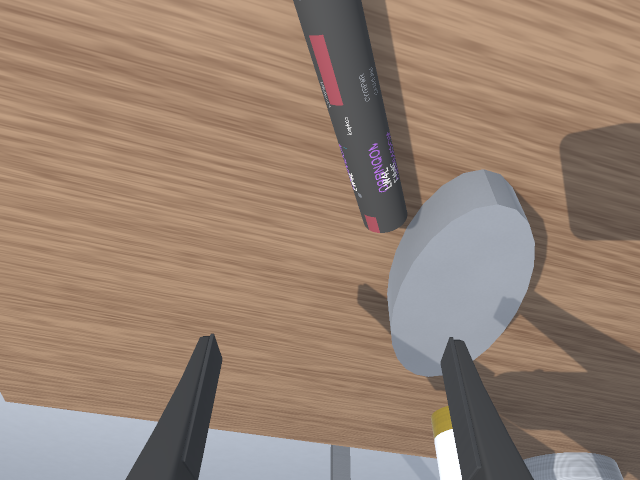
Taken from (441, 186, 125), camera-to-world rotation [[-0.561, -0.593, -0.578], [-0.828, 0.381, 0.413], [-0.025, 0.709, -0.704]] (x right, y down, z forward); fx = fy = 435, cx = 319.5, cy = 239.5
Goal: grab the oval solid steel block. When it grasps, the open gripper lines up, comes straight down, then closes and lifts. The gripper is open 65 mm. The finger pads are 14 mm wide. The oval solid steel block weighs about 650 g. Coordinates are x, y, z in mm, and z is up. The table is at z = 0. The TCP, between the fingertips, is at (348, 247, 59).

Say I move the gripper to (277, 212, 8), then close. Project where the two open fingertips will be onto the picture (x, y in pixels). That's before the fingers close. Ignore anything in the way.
(413, 294) and (565, 296)

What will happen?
A finger hits the oval solid steel block on the way in.
